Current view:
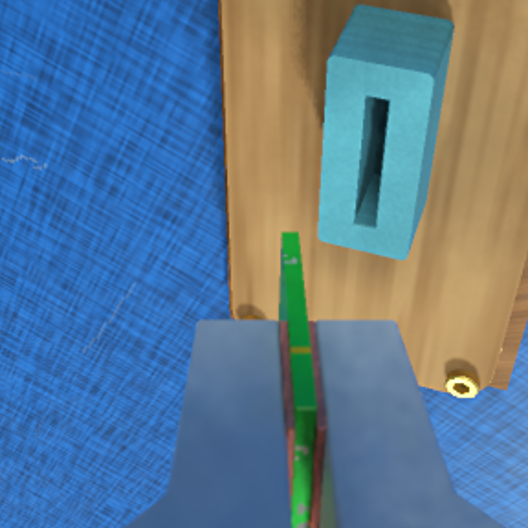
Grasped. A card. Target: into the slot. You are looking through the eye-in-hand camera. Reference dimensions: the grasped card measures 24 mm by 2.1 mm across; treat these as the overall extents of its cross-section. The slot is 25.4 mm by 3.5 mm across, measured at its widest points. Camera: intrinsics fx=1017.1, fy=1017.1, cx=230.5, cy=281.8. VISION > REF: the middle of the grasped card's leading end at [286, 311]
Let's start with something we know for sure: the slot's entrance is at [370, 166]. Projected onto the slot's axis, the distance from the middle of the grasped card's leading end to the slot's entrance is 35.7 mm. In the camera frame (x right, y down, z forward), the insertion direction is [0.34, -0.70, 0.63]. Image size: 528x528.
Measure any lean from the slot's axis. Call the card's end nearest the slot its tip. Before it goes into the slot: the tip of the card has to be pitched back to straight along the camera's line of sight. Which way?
Toward the lens
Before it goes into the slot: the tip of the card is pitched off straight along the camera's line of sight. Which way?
Away from the lens
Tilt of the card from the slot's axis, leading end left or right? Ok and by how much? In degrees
16.2 deg left
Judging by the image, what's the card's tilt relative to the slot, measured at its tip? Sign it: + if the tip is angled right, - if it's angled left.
-16.2°
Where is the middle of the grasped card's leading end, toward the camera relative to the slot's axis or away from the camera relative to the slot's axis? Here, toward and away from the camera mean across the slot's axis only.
Toward
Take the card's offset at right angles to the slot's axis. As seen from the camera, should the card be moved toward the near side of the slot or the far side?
far
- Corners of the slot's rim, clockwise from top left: [365, 96], [389, 101], [374, 228], [353, 223]
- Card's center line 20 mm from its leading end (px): [295, 417]
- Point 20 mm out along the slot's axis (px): [333, 255]
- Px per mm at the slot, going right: 6.6
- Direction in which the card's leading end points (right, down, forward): [0.00, -0.57, 0.82]
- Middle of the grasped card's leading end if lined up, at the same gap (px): [299, 337]
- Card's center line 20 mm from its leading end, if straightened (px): [233, 435]
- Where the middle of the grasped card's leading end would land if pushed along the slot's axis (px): [360, 140]
